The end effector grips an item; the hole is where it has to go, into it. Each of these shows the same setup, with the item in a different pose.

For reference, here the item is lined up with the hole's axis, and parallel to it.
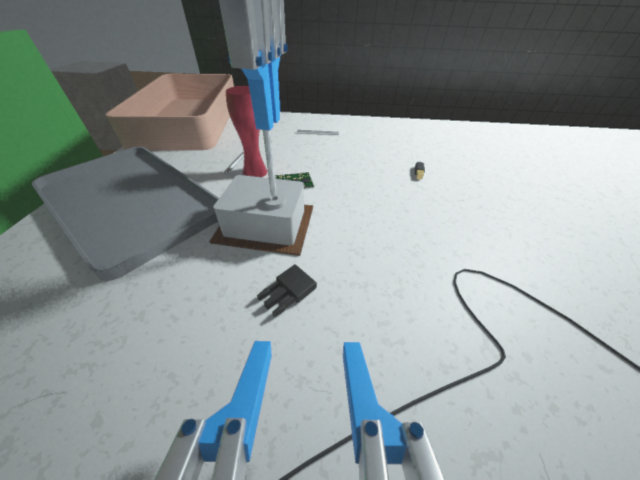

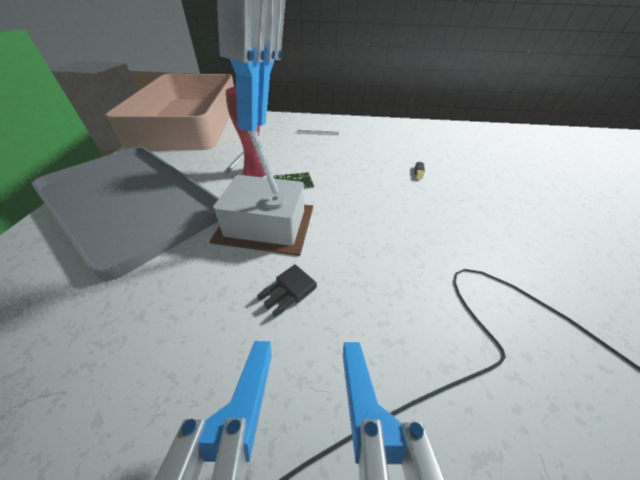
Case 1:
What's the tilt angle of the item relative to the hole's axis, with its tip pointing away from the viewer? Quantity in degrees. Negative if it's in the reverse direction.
4.8
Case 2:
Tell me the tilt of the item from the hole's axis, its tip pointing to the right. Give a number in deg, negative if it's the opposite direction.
11.8
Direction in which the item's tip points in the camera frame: [0.16, 0.61, 0.78]

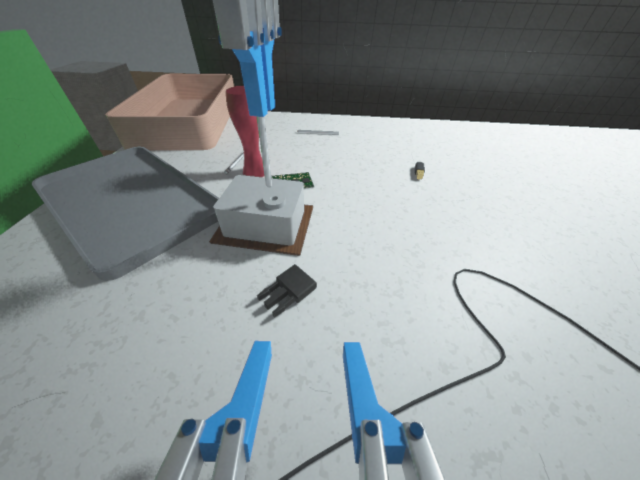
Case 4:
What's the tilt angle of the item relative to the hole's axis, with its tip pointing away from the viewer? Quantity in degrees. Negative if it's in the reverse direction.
0.0
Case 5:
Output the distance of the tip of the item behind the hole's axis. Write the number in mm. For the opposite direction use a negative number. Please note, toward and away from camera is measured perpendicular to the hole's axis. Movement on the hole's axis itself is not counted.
2.8
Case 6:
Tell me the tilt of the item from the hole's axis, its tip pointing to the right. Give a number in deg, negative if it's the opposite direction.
0.0
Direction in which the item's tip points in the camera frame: [-0.02, 0.71, 0.71]

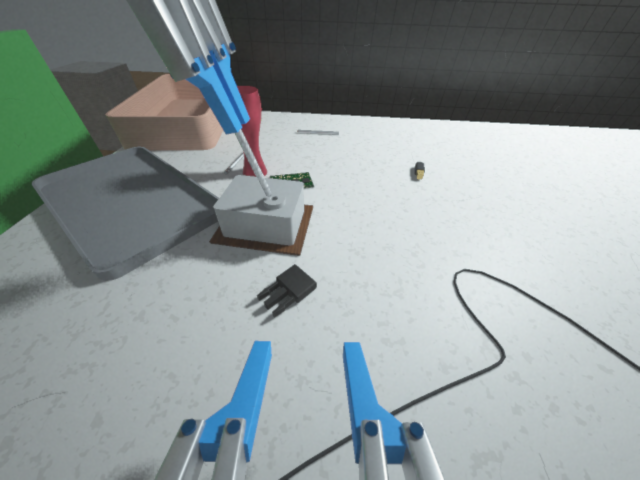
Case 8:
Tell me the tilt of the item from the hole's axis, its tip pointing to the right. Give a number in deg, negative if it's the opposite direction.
16.6
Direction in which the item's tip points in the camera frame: [0.27, 0.68, 0.68]

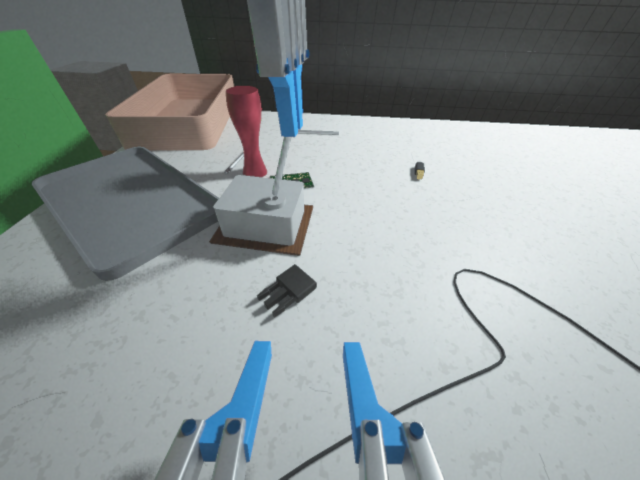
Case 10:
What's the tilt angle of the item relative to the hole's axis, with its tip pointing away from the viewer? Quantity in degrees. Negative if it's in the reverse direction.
7.7
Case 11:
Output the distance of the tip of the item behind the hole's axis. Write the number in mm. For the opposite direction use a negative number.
1.3
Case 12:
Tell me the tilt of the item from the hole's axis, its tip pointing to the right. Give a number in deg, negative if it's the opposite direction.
-14.5
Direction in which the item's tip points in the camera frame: [-0.29, 0.61, 0.73]
